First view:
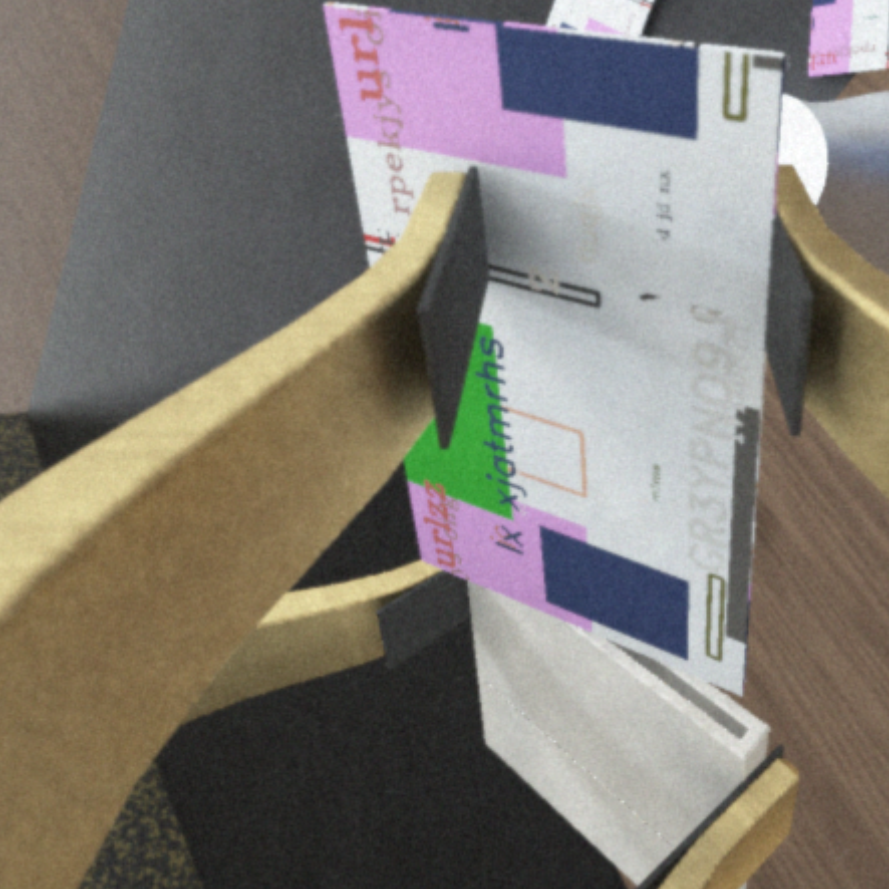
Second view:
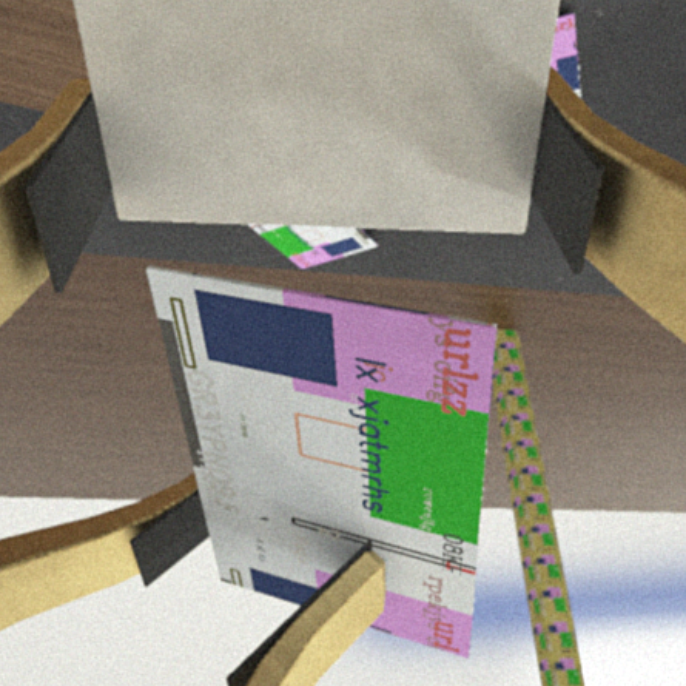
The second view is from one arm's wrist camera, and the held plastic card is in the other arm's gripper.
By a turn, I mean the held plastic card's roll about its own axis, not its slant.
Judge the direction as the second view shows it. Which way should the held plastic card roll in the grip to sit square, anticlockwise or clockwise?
Clockwise
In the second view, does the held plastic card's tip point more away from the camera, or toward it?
Toward
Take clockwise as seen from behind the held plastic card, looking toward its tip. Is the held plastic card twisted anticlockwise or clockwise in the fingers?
Clockwise
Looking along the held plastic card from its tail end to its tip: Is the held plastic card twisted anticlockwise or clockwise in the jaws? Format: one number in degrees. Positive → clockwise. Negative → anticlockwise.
+29
